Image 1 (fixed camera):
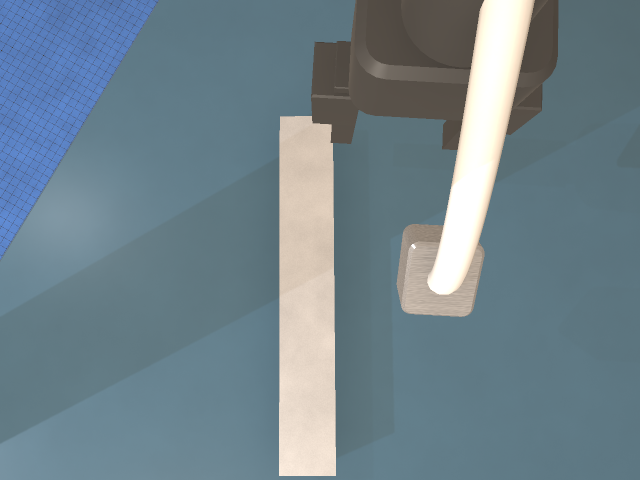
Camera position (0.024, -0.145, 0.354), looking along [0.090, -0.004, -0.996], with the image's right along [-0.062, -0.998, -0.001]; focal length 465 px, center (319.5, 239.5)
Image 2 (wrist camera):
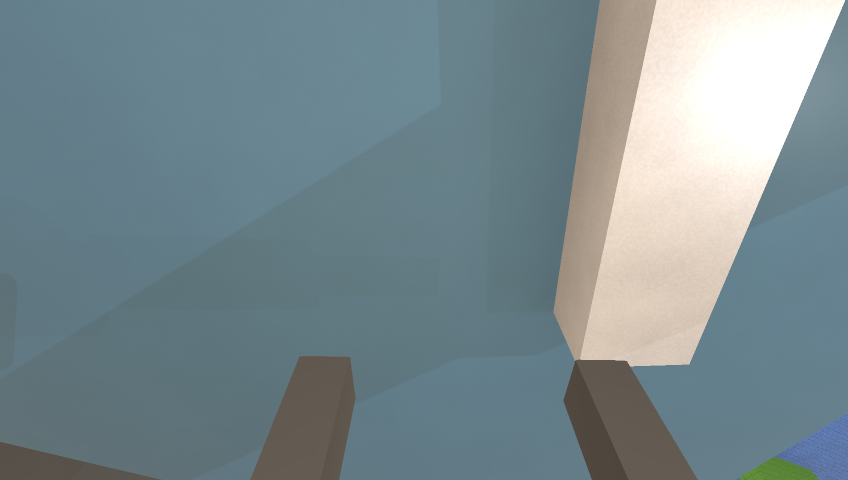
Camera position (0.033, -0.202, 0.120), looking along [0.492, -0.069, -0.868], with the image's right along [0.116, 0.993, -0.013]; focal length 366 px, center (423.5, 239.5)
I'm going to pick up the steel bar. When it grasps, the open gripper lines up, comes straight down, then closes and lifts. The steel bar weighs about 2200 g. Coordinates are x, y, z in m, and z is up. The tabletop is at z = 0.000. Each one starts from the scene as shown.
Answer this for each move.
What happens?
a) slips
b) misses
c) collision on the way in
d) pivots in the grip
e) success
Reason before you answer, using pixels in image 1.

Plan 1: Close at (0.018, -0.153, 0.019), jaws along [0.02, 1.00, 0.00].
Open fingertips: (289, 291) and (374, 288)
Their height above the table: 0.019 m
Way in: a finger hits the steel bar at (286, 301).
Answer: c

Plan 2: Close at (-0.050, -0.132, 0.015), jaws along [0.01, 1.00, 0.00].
Open fingertips: (265, 389) and (351, 385)
Their height above the table: 0.015 m
Way in: clear.
The fingers overlap it by 0.015 m from their tips.
Width at the pads: 0.038 m
Once gripped, the pads press on it head-on.
Weight: about 2200 g
Center of mass: (307, 289), 0.069 m horizontally from the middle of where it's gripped
That's more twist than the pads can resist.
Answer: d
